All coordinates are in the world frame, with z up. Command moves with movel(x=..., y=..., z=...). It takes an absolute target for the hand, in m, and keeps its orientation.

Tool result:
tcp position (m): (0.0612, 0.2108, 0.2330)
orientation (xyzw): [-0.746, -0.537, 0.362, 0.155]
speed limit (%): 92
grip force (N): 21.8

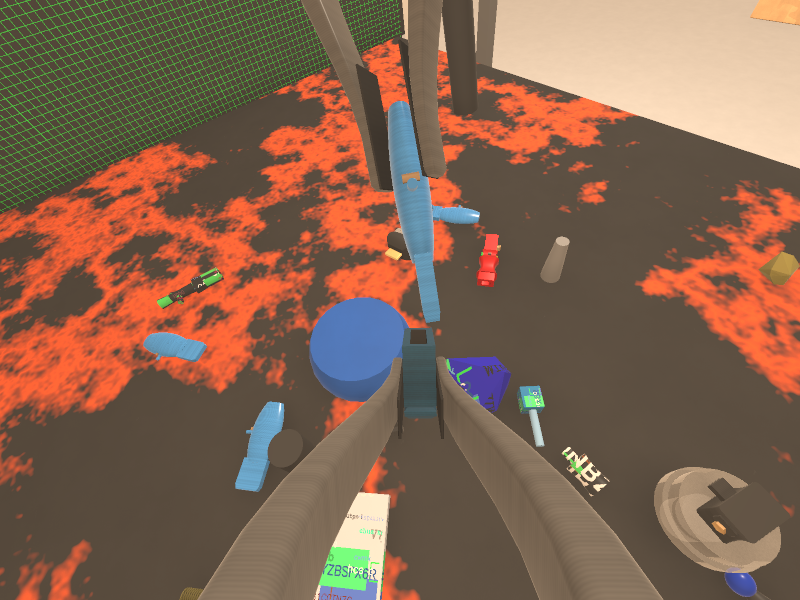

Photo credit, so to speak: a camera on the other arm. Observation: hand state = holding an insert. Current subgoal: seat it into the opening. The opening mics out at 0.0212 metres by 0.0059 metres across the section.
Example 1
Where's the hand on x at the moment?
0.0612
